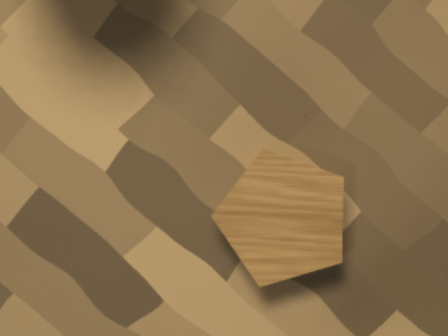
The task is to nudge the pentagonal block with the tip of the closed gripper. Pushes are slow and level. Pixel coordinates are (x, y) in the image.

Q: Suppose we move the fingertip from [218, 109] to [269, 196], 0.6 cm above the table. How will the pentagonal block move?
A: It slides along with almost no turn.
